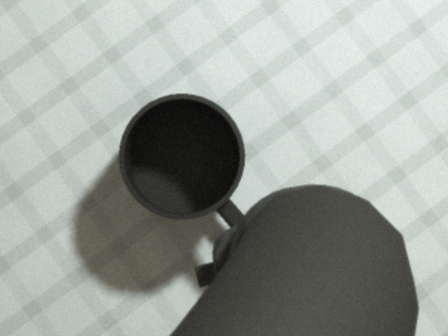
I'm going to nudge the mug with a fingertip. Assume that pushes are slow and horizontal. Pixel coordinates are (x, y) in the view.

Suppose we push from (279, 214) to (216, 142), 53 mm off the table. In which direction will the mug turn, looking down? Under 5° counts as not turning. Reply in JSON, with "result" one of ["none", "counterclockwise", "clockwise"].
{"result": "counterclockwise"}
